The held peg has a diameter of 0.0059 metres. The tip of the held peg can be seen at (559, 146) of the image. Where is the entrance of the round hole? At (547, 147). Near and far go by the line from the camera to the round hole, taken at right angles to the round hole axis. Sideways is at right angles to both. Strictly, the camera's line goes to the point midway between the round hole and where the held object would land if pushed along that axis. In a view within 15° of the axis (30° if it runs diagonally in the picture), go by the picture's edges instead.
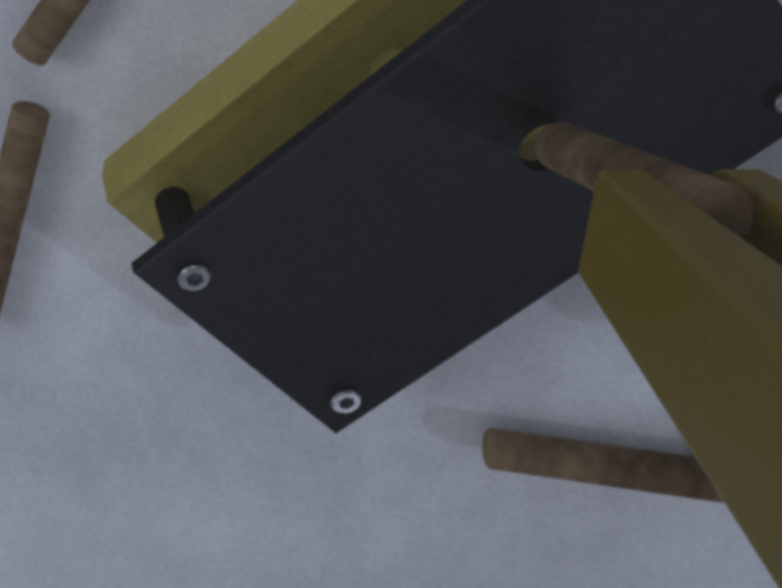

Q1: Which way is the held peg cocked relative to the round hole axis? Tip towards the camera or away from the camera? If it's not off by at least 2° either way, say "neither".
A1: away
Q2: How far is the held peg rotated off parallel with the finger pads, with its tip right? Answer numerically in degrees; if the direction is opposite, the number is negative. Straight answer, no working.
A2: 8
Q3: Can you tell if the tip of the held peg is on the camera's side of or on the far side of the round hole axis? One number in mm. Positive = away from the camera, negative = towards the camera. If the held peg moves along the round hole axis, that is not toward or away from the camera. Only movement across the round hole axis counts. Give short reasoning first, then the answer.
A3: Tip at (559, 146), round hole at (547, 147)
Gap along the axis ≈ 2.3 mm
Pushed straight in, it lands at (550, 135)
Its miss has a component of 7.6 px towards the camera
Scale that way ≈ 6.4 px/mm
Offset = 7.6 / 6.4 = 1.2 mm
=> -1.2
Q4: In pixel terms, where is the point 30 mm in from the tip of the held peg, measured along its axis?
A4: (677, 197)
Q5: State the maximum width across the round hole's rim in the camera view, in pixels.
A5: 60 px
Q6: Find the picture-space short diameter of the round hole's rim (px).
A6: 43 px
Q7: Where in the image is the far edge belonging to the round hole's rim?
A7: (561, 163)
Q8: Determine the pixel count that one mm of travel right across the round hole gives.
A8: 8.6
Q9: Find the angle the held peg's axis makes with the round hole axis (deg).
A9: 26°
